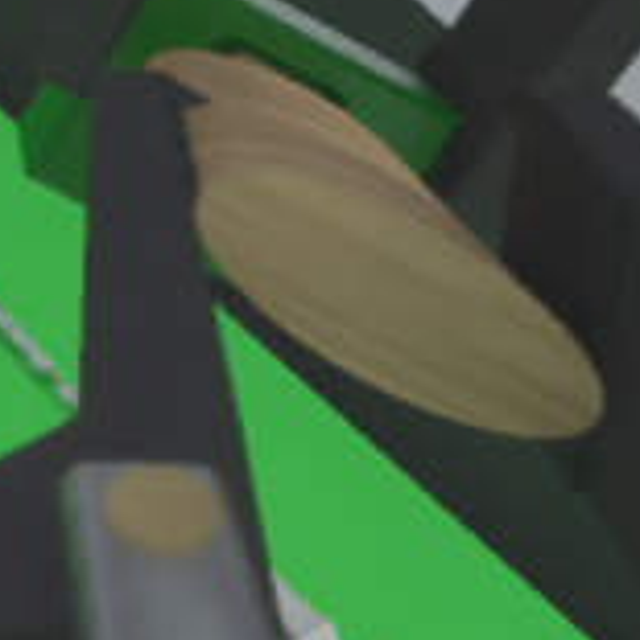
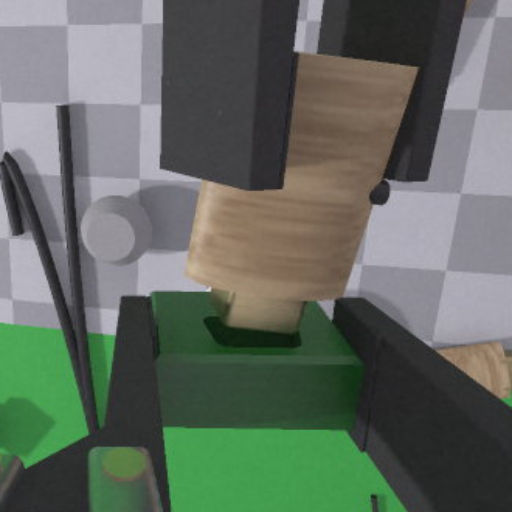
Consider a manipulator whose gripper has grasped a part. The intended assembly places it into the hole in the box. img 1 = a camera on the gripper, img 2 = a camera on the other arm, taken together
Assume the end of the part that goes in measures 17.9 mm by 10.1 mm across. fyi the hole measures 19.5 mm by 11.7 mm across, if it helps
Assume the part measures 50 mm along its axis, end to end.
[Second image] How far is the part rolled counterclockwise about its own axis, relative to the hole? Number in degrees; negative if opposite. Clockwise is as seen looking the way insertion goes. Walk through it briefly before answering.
Across its tip, its midline runs from x=213, y=312 to x=296, y=321
Matched to the hole, that would run from x=213, y=312 to x=296, y=321
So it's rolled about 0°
Answer: 0
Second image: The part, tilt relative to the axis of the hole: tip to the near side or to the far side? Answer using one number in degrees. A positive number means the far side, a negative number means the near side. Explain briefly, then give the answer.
Tip at x=255, y=316
30 mm back along its center line: x=292, y=172
If it were straight, that would be at x=271, y=168
The difference has a component of 0.9 px to the near side
At about 1.19 px/mm, that's 0.9 / 1.19 = 0.8 mm
Its back end leans asin(0.8 / 30) = 2° that way, so its tip points to the far side
Answer: 2
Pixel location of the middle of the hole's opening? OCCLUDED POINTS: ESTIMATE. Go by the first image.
x=261, y=111
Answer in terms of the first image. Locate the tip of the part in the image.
x=269, y=122
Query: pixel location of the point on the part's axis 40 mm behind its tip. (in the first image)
x=364, y=256
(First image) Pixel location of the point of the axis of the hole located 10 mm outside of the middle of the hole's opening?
x=285, y=145
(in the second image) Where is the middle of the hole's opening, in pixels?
x=254, y=331
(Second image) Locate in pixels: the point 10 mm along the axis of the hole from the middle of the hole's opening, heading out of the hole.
x=258, y=286
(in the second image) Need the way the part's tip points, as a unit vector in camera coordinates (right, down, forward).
[-0.12, 0.91, 0.39]
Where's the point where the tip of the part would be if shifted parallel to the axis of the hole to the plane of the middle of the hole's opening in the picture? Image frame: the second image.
x=253, y=331
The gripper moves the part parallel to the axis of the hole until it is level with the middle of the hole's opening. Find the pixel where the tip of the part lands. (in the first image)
x=262, y=111
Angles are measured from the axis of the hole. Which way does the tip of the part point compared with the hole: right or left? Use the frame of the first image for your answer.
Right
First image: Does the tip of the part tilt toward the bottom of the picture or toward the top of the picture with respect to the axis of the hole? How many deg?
Down, 6°
